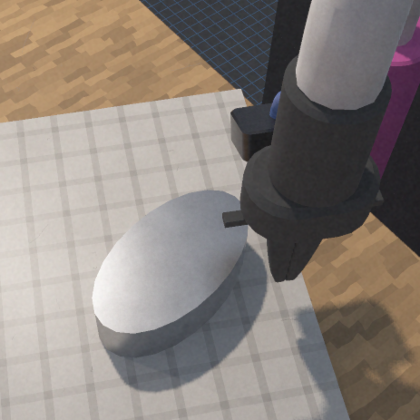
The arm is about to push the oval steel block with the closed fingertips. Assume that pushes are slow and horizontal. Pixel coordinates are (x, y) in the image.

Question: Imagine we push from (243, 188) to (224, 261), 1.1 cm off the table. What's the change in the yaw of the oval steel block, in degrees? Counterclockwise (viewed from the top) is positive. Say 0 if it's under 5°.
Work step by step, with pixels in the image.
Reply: In the image, it goes mostly down.
The center of mass is at (172, 271). Projected to the push's height, it's at (172, 278).
The push's line passes right of the center of mass.
Pushing down, right of the center of mass, turns it clockwise.
Answer: -14
